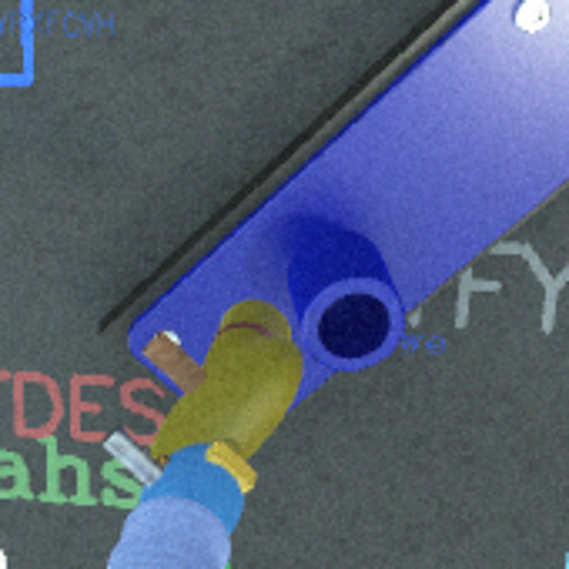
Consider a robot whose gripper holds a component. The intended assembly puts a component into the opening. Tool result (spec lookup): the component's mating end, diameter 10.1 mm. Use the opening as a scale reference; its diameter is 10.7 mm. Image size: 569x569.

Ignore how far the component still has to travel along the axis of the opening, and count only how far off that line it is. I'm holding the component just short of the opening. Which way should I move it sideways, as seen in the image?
Right.
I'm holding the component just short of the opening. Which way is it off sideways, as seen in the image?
Left.
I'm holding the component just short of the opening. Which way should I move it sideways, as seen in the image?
Right.
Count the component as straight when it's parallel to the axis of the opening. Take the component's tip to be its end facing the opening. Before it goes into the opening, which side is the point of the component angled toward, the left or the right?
It's angled toward the right.
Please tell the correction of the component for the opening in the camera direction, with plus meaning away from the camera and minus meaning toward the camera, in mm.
+8.9 mm
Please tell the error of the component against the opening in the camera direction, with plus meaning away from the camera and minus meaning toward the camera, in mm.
-8.9 mm
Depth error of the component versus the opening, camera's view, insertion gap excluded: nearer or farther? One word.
nearer
